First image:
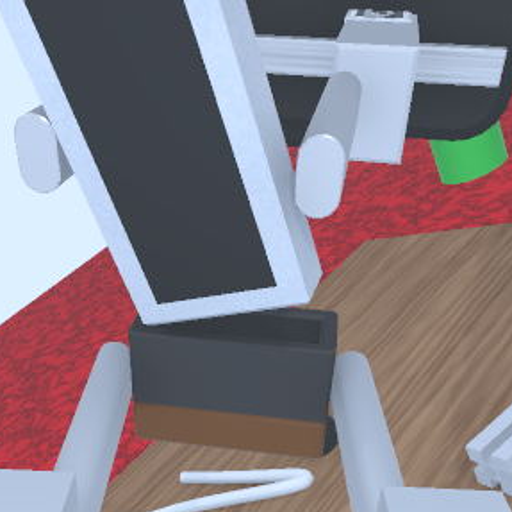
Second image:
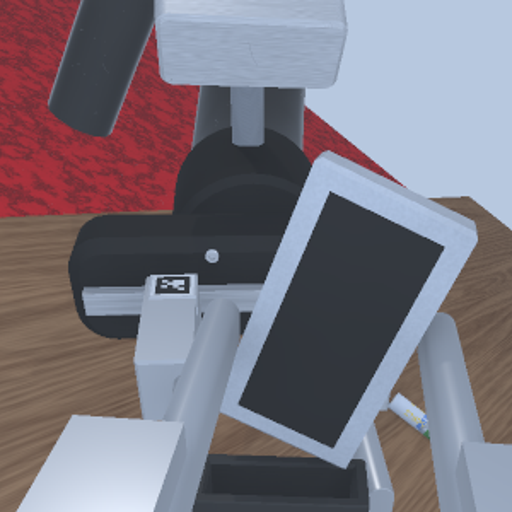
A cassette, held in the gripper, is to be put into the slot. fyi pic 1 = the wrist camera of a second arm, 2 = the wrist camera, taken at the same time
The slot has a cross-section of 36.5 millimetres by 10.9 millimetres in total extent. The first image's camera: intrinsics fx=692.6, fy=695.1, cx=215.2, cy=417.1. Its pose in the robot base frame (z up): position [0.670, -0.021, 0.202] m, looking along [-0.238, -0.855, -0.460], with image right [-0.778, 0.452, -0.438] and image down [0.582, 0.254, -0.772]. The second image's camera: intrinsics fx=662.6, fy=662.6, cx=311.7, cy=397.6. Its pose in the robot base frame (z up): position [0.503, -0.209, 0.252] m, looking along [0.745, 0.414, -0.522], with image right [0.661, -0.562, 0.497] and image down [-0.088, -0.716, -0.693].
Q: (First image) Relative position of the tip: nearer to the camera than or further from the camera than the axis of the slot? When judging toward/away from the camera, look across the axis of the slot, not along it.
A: Nearer
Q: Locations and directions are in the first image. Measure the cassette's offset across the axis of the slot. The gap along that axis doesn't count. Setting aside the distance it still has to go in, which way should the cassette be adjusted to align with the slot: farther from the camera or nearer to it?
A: Farther
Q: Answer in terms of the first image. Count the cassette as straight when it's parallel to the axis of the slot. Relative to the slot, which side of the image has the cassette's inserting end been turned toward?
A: Right
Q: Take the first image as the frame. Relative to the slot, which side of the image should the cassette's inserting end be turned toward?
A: Left
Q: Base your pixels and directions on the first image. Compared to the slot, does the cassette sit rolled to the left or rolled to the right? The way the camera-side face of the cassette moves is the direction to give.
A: Left
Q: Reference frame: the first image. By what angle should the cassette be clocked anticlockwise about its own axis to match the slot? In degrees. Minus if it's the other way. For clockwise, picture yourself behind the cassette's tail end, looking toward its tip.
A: 11
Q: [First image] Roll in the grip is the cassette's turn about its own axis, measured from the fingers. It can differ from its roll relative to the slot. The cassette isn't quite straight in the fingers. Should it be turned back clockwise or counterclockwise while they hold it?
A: It should be turned back counterclockwise, 8 degrees.
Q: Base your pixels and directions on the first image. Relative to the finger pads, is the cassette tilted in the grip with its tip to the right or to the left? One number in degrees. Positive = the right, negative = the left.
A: 20
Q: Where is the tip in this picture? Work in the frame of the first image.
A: (231, 304)
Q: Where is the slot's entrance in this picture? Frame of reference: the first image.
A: (235, 321)
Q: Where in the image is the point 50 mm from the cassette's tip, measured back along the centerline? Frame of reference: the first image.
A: (130, 32)
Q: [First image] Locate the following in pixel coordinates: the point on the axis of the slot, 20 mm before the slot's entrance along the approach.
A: (238, 231)
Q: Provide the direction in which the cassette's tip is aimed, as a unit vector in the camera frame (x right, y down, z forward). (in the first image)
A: [0.33, 0.77, 0.54]
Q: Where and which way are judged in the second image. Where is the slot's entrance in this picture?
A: (281, 478)
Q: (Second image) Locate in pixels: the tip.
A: (282, 431)
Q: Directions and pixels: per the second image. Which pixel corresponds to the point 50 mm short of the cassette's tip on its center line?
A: (367, 258)
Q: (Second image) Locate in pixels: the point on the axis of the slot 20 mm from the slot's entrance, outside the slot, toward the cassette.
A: (282, 414)
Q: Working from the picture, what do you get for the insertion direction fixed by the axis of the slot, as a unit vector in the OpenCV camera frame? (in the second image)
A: [-0.04, 0.81, 0.58]
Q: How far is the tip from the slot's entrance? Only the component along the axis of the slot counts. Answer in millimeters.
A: 8.4 mm
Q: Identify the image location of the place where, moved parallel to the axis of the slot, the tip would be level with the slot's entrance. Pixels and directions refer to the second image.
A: (281, 456)
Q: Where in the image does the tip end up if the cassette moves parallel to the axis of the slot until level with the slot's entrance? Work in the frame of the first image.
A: (230, 341)
